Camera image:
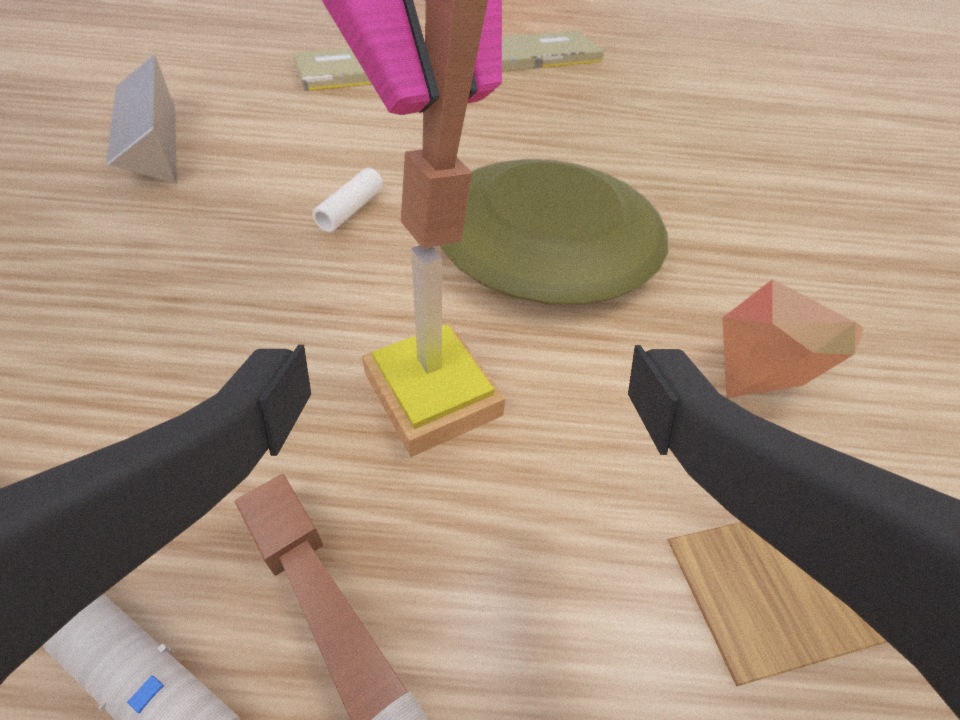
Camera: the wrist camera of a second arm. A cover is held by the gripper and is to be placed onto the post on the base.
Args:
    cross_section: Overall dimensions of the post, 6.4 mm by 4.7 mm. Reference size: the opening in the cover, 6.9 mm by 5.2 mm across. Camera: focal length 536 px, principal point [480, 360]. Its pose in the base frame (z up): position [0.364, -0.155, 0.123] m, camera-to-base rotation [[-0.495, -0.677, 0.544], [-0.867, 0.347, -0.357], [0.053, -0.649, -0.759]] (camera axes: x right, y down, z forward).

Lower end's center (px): [430, 231]
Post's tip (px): [426, 253]
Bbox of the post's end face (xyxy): [410, 242, 442, 264]
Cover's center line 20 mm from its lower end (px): [439, 148]
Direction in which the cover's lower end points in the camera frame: [-0.16, 0.69, 0.71]
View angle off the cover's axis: 57 deg
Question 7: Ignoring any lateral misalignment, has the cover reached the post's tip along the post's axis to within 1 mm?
Yes
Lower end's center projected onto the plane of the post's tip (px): [430, 234]
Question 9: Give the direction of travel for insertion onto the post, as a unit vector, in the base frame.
[0.00, 0.00, -1.00]
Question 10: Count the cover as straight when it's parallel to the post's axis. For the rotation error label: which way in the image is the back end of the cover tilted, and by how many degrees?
Right, 6°
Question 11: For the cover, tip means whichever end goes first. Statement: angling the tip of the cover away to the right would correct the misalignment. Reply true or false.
true
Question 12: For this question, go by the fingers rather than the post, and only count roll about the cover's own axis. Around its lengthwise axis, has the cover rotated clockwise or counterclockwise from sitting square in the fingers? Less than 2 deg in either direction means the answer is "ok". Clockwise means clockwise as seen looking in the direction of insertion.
ok
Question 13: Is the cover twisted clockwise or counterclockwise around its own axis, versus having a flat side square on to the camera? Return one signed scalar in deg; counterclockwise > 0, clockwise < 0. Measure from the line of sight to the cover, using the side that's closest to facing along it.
+31
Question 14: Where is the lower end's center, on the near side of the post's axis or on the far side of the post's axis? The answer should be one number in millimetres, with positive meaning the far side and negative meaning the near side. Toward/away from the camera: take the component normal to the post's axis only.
+7.0
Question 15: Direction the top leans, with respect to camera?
Away from the camera.
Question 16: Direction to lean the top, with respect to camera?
Toward the camera.
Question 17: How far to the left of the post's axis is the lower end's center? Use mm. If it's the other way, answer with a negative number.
-1.1
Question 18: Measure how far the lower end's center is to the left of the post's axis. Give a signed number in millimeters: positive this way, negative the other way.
-1.1
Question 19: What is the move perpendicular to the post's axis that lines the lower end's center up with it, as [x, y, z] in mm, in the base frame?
[-5.9, 4.0, 0.0]
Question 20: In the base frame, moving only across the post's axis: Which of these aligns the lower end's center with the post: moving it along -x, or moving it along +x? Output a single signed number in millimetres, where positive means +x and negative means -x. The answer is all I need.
-5.9
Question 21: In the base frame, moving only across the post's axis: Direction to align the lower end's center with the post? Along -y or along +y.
+y
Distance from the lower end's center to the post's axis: 7.1 mm
